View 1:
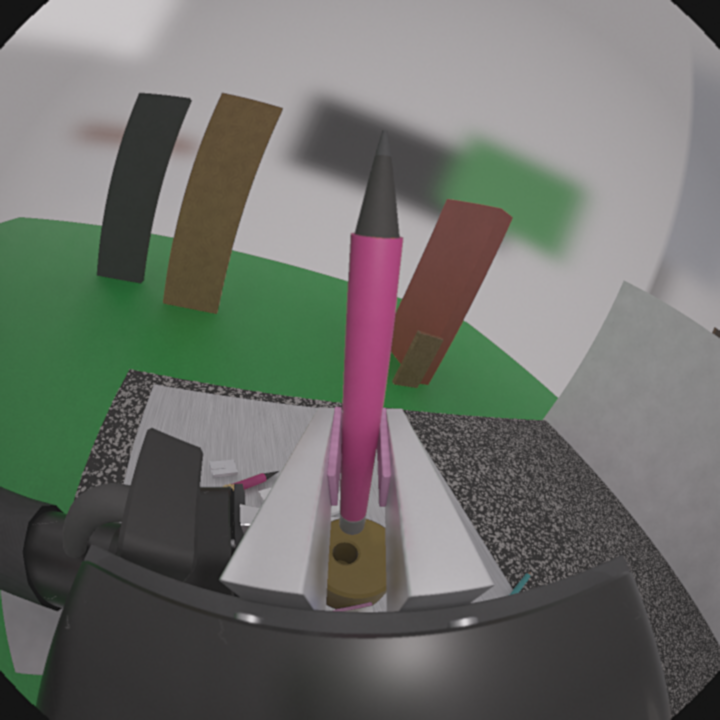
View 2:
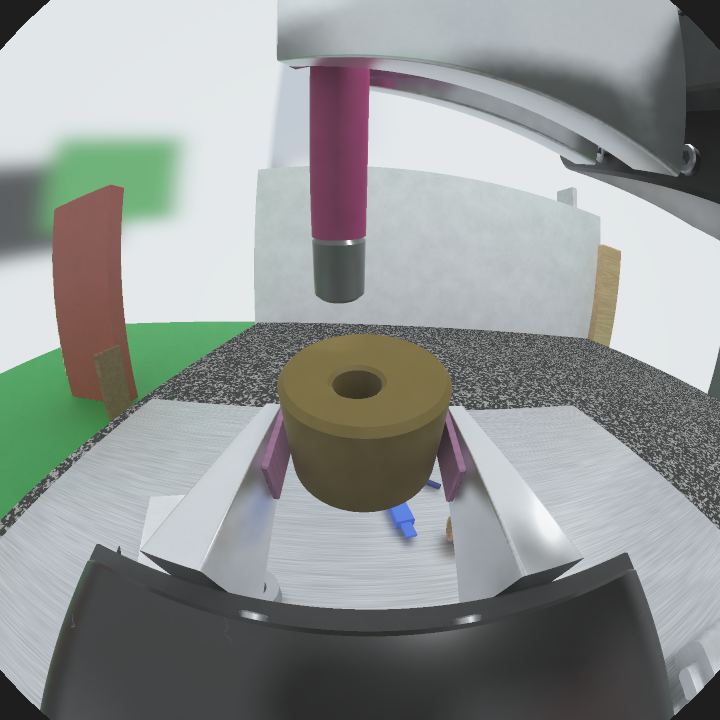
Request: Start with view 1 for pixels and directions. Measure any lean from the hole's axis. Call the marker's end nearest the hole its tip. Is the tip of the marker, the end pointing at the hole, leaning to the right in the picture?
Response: Yes

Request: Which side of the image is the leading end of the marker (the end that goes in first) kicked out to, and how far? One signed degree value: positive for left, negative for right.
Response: -4°

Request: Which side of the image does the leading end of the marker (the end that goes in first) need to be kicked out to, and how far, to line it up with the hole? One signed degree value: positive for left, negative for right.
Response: 4°

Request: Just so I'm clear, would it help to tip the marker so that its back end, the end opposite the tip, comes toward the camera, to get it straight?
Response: No

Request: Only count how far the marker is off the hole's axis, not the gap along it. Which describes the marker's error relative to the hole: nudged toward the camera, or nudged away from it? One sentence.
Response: It's nudged away from the camera.

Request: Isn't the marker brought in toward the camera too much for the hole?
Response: No
